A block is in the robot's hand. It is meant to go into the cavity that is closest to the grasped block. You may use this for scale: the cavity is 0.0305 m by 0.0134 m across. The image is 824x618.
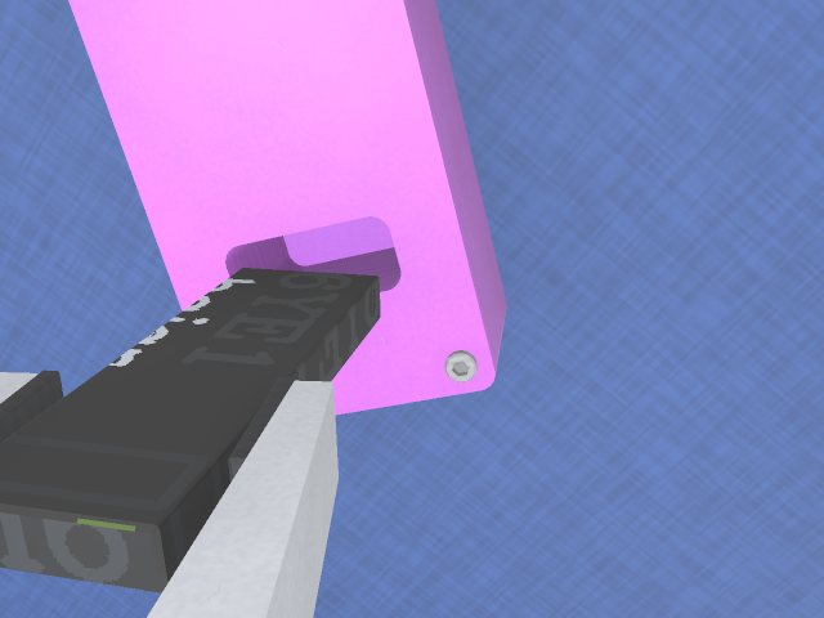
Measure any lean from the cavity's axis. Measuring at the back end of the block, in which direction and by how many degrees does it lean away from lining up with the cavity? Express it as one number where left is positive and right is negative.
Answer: +5°

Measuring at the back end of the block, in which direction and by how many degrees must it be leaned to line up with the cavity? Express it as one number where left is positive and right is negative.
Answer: -5°

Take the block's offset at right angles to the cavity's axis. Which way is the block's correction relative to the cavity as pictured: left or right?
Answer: Left

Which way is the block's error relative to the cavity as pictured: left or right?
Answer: Right

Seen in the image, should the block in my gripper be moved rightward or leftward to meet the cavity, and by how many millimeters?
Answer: Leftward, 0.7 mm

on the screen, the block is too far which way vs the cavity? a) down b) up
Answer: a

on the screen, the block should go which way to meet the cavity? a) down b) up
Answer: b

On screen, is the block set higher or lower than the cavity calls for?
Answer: lower

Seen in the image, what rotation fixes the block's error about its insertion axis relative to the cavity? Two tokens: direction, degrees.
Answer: anticlockwise 14

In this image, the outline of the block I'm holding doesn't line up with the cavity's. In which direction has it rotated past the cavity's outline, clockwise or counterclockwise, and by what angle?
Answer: Clockwise, 14°.

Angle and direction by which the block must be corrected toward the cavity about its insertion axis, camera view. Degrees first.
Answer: 14° counterclockwise
